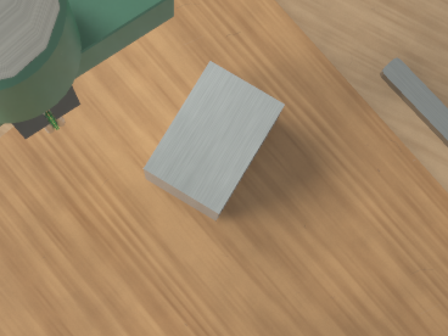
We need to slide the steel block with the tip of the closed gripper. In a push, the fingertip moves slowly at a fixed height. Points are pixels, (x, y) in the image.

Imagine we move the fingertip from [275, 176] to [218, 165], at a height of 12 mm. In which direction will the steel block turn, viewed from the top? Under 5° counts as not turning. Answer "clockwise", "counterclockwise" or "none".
clockwise
